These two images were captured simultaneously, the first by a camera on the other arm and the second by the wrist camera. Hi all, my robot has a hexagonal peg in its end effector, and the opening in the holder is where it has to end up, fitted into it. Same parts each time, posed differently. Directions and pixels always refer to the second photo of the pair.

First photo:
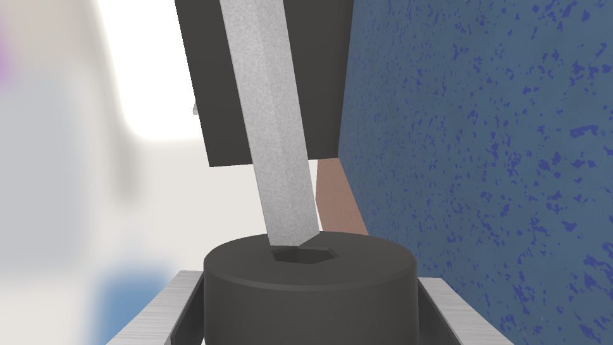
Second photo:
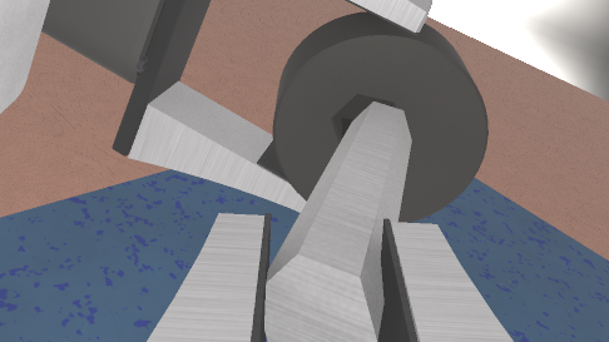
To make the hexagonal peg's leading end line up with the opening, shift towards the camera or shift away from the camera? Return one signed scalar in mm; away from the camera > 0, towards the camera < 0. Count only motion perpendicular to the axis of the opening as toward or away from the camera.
1.2

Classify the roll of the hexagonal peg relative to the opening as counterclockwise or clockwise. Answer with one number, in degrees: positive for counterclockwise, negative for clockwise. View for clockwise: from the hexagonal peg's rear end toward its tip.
1

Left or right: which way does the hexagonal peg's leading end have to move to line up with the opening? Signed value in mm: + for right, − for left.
-3.6

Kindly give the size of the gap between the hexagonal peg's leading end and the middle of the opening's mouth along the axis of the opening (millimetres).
5.3

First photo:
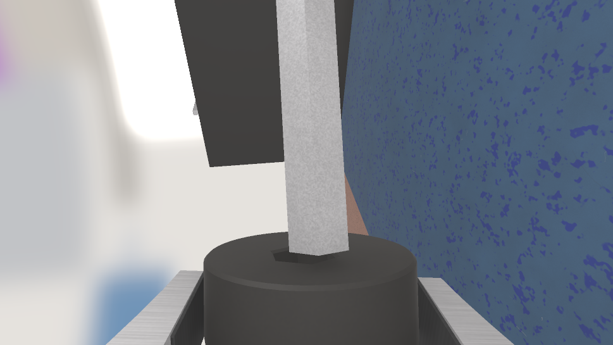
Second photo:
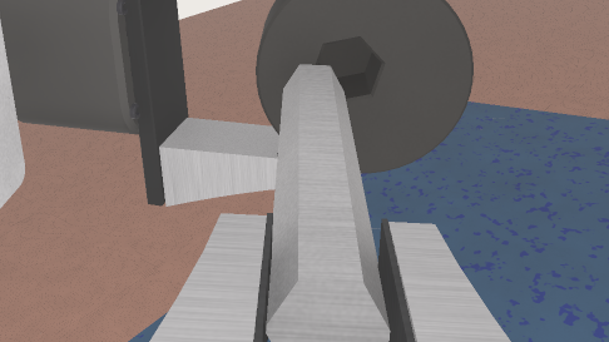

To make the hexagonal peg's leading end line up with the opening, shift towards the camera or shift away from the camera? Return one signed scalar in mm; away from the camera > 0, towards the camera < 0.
-2.9

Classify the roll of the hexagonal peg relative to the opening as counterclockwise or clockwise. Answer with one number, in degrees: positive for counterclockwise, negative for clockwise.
-15

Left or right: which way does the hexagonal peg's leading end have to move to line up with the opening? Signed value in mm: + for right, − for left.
9.7

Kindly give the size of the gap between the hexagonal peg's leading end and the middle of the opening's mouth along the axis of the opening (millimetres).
4.0

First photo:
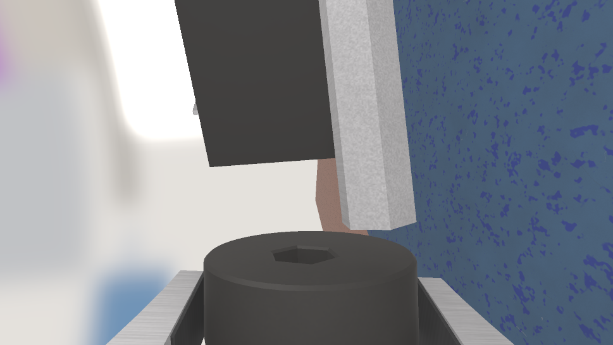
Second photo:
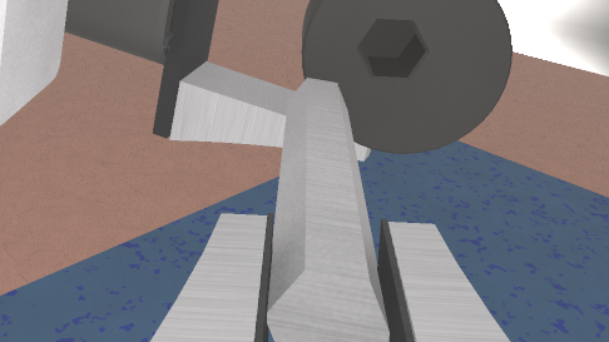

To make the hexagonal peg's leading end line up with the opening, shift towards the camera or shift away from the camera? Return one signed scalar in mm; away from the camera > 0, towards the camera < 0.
-6.6

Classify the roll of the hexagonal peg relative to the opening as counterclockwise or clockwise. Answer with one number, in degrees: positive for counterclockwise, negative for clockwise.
-7

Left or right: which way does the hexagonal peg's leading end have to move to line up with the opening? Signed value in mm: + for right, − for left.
23.2

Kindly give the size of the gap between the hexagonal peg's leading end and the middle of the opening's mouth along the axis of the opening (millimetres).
11.3

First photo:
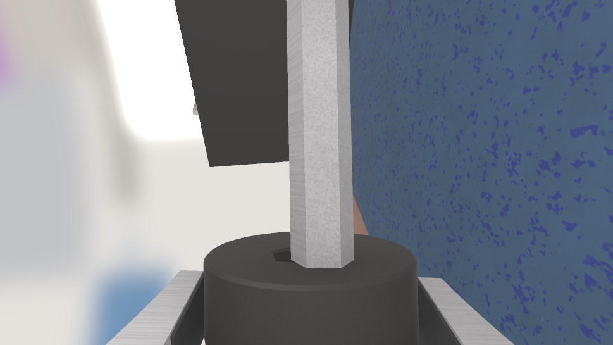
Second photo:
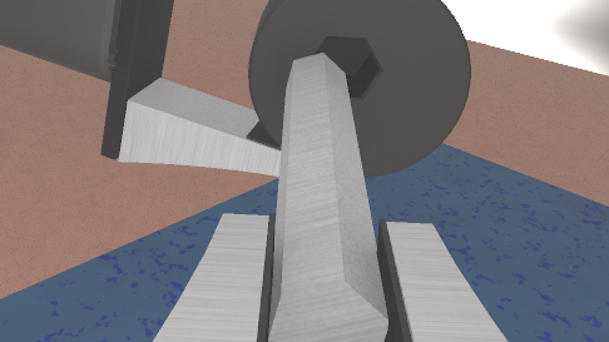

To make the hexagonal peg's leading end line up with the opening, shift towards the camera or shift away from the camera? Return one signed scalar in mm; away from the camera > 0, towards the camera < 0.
-2.2

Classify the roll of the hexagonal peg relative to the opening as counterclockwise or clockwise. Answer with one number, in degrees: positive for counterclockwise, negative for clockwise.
18

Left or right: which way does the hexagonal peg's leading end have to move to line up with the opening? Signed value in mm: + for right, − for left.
7.9

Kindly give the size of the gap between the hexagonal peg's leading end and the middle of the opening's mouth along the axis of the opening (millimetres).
0.2

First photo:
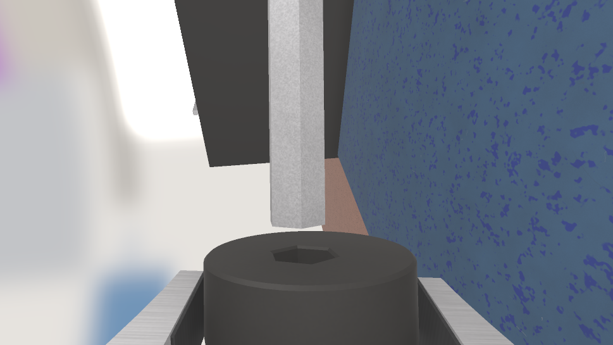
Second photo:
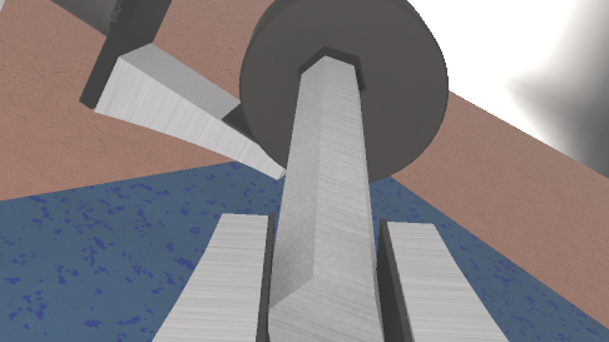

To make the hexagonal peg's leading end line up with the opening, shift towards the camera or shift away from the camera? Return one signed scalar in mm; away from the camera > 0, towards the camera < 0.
2.3

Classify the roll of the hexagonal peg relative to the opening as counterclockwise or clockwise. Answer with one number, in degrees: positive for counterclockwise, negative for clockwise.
-2

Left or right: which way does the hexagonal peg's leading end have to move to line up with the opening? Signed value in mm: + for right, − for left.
0.4

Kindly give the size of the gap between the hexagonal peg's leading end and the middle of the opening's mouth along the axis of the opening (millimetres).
8.9

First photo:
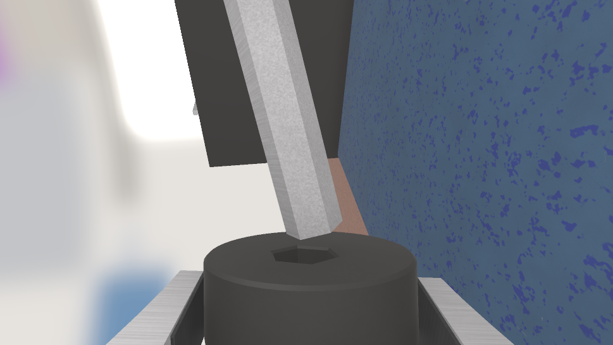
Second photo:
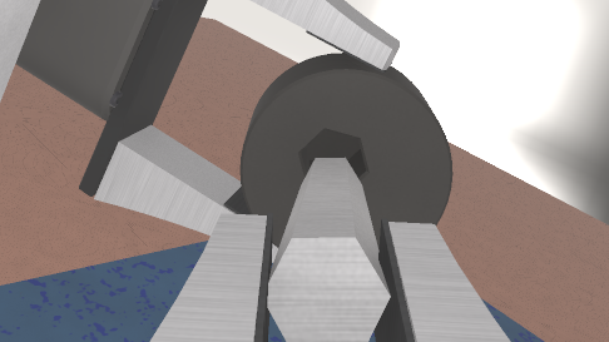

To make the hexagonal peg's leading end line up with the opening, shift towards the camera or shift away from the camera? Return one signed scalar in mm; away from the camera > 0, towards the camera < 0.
-3.1

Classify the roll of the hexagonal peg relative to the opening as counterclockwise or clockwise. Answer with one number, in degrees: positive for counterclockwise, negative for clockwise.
18

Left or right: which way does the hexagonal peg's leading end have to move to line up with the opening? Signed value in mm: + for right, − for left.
1.1

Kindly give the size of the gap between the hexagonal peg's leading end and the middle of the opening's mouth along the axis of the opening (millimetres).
7.1
